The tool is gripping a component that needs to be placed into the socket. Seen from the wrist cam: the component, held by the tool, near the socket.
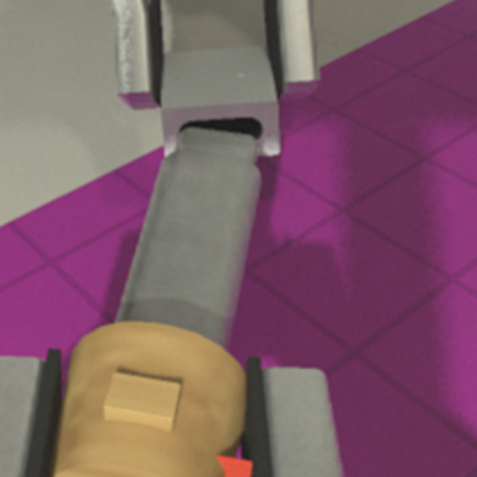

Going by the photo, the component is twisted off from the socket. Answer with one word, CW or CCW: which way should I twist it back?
CCW
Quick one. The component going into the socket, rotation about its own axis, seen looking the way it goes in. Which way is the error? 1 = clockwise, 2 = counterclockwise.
1
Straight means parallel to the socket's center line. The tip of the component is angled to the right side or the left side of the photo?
It is angled to the right side.
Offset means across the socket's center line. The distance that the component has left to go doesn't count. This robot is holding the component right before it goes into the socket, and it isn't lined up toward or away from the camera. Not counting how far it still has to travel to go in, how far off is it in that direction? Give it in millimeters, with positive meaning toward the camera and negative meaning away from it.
+5.0 mm
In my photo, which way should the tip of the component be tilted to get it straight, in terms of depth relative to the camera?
Away from the camera
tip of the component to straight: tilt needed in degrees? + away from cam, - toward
+2°
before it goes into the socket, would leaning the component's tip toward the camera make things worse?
yes
